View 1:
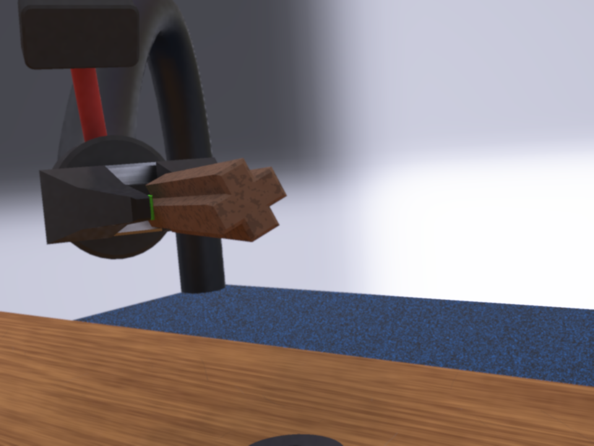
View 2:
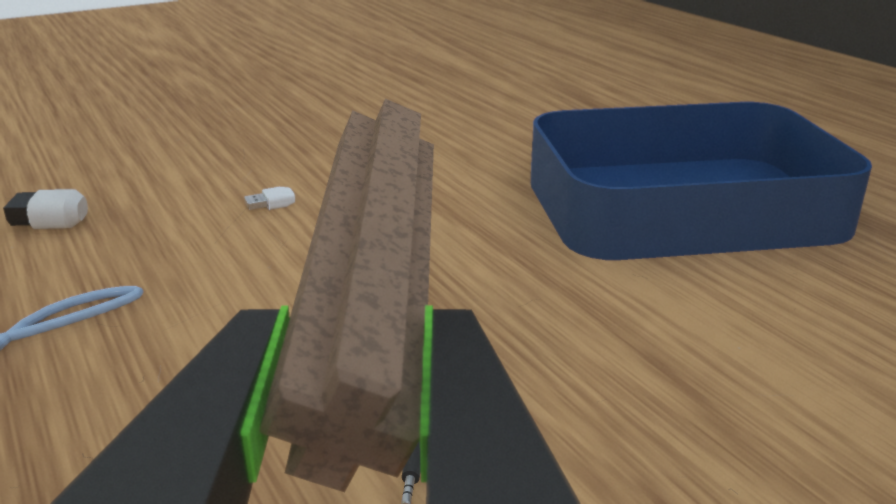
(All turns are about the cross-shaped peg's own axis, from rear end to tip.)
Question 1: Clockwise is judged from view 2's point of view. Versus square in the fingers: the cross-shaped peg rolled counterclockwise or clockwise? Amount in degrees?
Clockwise, 24.4°
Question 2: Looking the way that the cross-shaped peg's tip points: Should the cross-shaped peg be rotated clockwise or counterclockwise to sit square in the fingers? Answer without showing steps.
Counterclockwise
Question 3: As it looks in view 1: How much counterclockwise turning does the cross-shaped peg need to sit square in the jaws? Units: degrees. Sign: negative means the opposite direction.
-24.4
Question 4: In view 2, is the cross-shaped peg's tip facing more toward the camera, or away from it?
Away
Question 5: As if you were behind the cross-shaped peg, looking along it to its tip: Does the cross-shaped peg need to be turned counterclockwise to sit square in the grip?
Yes
